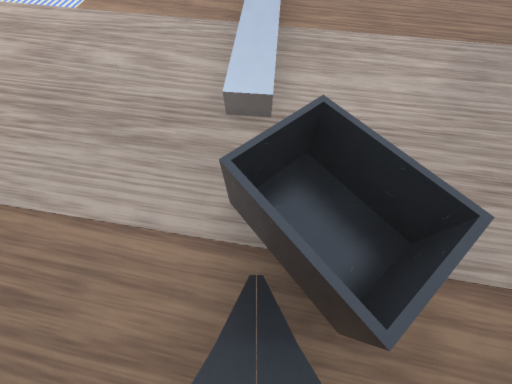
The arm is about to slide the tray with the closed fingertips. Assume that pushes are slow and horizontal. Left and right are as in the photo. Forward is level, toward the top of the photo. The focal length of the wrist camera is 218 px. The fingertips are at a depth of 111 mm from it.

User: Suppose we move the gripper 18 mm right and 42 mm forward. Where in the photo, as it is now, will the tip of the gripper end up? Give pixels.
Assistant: [287, 202]

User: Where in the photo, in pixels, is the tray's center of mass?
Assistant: [327, 211]

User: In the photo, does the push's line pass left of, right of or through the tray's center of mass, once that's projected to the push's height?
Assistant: Left of it

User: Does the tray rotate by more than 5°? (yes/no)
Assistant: yes
